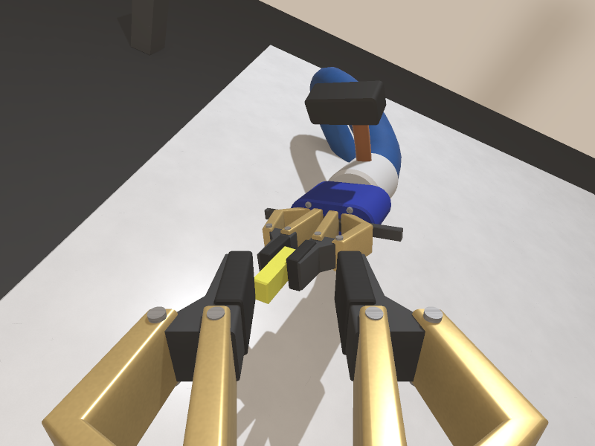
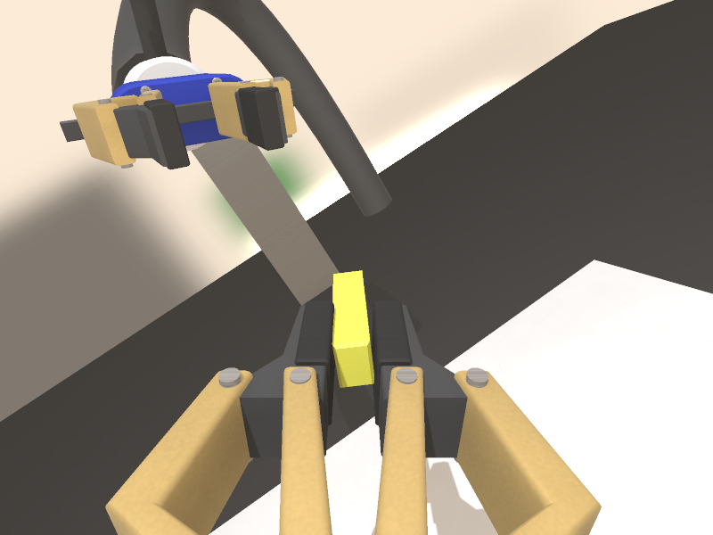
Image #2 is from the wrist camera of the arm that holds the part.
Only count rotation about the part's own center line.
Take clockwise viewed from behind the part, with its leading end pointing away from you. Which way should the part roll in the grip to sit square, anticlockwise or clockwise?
Clockwise

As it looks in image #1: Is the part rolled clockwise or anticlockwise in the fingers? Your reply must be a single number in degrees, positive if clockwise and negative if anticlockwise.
7
